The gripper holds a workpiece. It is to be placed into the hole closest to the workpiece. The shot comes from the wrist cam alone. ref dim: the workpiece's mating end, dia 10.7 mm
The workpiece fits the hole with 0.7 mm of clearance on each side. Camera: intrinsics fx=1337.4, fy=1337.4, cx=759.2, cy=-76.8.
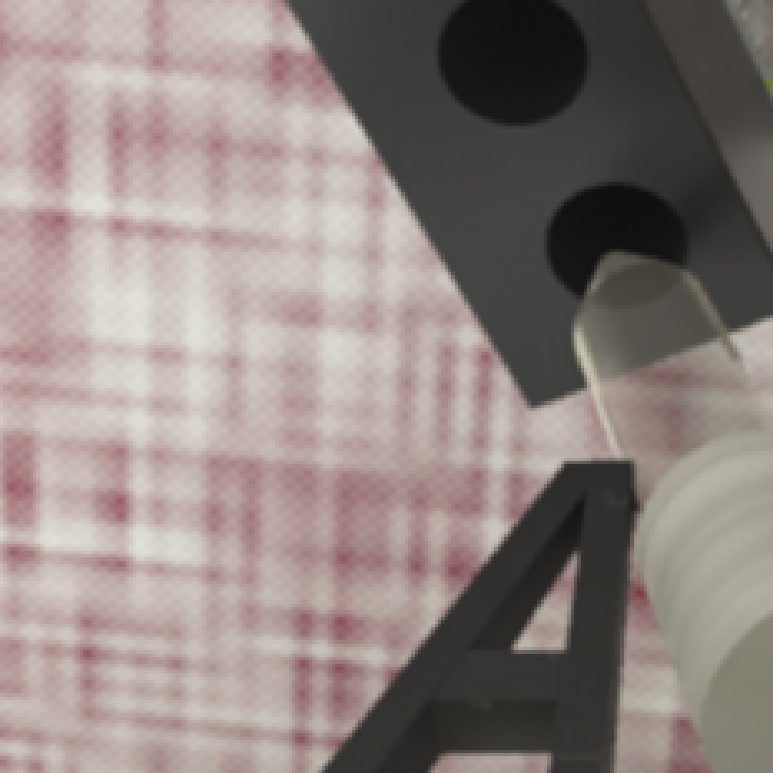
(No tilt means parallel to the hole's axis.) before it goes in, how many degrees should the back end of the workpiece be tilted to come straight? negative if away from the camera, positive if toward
-8°

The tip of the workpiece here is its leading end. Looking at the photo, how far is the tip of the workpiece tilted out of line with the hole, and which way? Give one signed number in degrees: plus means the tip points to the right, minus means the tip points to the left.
-18°

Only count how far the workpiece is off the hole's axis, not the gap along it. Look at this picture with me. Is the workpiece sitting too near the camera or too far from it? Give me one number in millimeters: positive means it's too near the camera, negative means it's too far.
-2 mm
